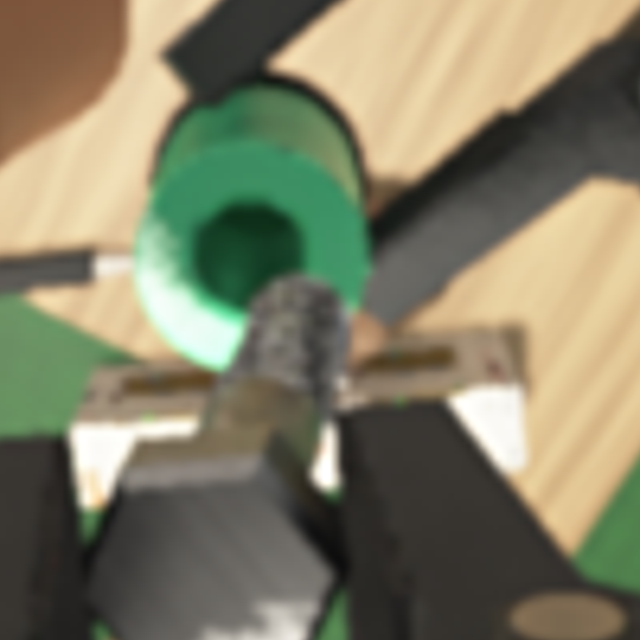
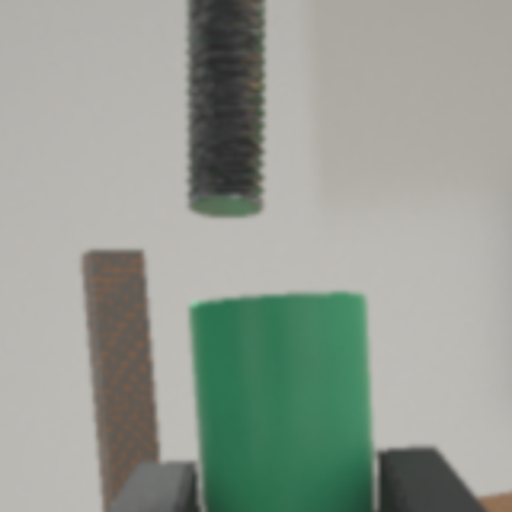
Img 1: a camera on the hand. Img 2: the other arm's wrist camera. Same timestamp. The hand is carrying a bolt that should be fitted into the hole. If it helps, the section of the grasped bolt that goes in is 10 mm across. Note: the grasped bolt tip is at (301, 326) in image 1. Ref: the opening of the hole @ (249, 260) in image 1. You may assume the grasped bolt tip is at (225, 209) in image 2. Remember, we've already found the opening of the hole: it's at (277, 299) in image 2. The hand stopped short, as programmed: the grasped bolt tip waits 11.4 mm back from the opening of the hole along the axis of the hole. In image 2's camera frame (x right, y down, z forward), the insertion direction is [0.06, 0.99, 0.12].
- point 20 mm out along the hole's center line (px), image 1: (244, 316)
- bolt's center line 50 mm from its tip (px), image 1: (220, 545)
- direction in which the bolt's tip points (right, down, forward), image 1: [0.17, -0.35, 0.92]
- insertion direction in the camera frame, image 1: [0.06, -0.35, 0.93]
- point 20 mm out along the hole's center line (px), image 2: (267, 140)
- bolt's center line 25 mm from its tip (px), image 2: (226, 7)
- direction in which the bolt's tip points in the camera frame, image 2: [0.00, 1.00, 0.04]
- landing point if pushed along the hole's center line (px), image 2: (232, 301)
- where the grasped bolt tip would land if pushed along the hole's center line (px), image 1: (301, 293)
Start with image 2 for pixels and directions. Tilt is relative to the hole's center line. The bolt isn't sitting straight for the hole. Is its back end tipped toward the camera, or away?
Away
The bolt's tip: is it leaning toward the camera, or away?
toward
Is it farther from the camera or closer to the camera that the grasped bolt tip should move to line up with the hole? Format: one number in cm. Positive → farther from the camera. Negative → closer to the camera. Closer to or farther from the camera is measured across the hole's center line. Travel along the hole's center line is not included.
0.17
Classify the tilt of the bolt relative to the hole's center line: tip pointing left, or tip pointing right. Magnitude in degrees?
left, 4°
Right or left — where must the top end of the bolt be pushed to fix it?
It must be pushed to the left.
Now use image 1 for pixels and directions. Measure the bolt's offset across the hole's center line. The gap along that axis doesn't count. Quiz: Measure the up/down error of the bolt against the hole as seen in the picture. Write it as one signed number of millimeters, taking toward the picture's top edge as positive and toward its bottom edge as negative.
-3.3 mm
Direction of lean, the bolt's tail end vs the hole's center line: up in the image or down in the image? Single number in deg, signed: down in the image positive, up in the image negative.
0
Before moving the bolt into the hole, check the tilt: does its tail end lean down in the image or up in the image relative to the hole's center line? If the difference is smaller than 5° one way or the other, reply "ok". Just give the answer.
ok
